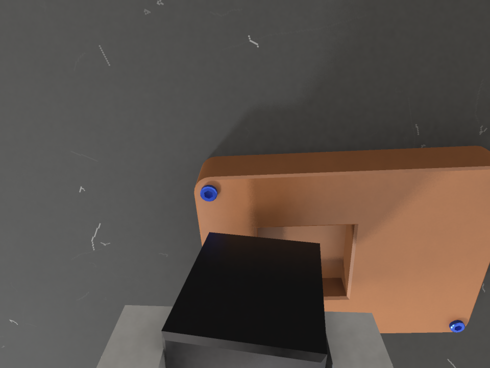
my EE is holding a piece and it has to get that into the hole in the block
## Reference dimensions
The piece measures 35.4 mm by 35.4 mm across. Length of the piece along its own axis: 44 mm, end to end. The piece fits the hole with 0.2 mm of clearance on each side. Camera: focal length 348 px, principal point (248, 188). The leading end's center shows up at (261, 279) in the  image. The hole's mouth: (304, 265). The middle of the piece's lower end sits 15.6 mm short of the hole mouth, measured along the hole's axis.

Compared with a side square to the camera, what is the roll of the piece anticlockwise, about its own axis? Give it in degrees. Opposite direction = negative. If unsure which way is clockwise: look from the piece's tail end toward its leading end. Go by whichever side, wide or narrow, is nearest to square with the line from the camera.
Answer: 5.9
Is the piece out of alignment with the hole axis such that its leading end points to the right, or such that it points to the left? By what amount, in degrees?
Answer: 6.5° right
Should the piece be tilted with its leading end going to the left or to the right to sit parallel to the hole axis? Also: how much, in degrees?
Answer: 6.5° left
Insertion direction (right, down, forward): [0.02, -0.48, 0.88]
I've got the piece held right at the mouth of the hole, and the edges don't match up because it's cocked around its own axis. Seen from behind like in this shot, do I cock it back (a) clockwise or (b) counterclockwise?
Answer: b
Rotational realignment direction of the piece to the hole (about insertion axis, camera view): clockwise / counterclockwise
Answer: counterclockwise
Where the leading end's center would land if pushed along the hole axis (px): (261, 250)
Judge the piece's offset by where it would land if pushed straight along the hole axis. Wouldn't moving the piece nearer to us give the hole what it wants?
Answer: No
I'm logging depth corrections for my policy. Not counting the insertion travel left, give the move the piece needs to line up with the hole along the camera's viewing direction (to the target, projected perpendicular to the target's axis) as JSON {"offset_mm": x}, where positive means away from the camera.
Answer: {"offset_mm": 9}
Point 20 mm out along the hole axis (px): (311, 305)
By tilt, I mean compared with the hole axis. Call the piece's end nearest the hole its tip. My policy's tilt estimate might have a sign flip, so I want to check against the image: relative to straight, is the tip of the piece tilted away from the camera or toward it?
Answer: The tip is tilted away from the camera.
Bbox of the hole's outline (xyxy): [256, 226, 355, 299]
